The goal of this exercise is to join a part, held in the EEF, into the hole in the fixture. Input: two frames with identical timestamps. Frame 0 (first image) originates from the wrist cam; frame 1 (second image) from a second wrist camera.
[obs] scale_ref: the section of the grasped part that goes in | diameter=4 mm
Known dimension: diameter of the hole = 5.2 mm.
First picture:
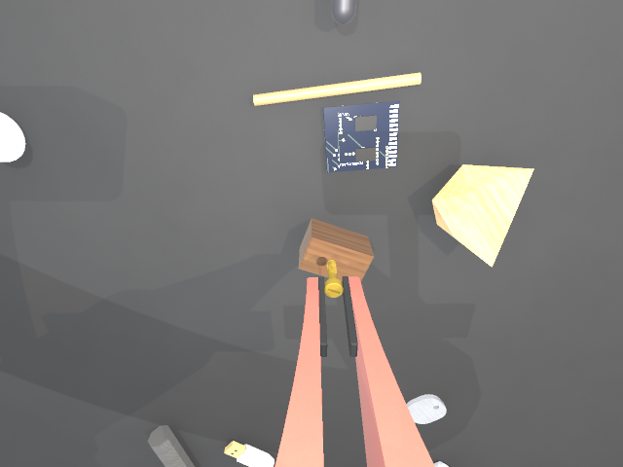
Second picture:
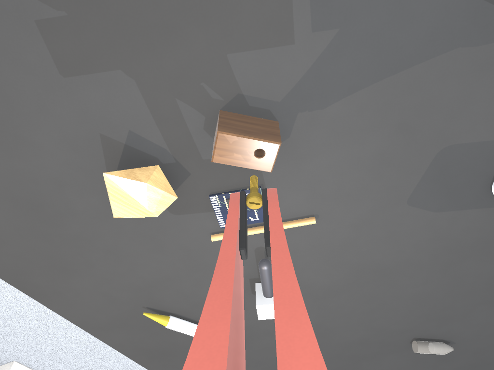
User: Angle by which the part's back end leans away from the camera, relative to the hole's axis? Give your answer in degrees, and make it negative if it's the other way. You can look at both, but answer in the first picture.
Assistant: 2.9

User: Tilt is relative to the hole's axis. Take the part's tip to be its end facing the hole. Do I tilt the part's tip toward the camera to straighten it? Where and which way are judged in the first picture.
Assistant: No.

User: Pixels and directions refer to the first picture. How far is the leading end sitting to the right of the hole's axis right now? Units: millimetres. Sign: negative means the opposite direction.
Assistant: 4

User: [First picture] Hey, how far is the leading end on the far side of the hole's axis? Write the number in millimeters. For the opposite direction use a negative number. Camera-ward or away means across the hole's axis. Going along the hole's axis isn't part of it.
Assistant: -6

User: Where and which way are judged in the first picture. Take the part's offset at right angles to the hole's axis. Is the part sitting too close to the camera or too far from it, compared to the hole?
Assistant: Too close

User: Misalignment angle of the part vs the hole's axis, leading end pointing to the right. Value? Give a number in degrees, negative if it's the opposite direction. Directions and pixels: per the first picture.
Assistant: 0.4
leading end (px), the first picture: (331, 263)
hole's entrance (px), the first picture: (321, 261)
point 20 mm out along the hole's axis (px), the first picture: (323, 286)
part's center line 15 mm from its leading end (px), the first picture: (333, 284)
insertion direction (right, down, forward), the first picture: [0.02, -0.48, 0.88]
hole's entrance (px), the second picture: (259, 153)
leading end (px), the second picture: (253, 178)
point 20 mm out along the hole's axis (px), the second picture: (261, 178)
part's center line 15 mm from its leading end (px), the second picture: (254, 197)
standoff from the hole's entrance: 11 mm
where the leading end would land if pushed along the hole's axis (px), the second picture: (253, 164)
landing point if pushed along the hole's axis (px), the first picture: (330, 250)

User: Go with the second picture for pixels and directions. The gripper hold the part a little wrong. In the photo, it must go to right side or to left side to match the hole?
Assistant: Right side
